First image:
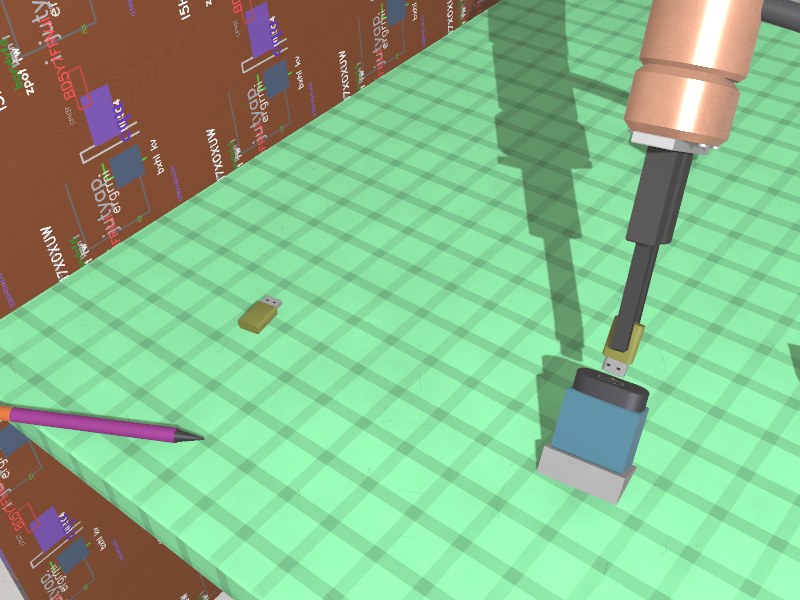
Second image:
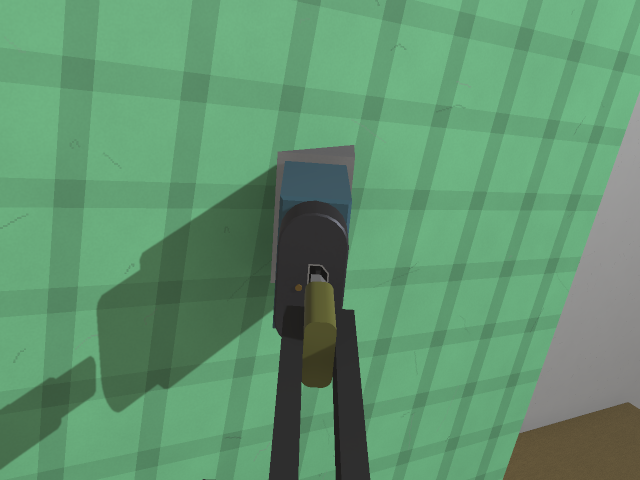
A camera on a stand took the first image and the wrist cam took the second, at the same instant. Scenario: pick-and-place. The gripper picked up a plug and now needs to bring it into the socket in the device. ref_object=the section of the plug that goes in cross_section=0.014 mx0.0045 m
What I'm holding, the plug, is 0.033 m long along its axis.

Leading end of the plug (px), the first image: (612, 372)
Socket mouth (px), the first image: (610, 380)
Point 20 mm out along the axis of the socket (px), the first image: (619, 348)
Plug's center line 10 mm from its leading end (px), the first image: (617, 357)
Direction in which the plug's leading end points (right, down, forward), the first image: [-0.26, 0.93, 0.25]
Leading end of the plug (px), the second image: (317, 296)
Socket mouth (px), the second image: (317, 288)
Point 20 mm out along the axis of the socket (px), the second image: (317, 323)
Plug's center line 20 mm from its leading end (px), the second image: (317, 330)
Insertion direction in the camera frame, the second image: [-0.01, -0.41, 0.91]
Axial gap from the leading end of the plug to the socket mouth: 4.8 mm
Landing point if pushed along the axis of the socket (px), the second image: (317, 288)
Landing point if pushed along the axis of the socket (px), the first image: (610, 380)
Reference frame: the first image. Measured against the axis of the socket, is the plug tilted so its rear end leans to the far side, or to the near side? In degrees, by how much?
1° to the near side
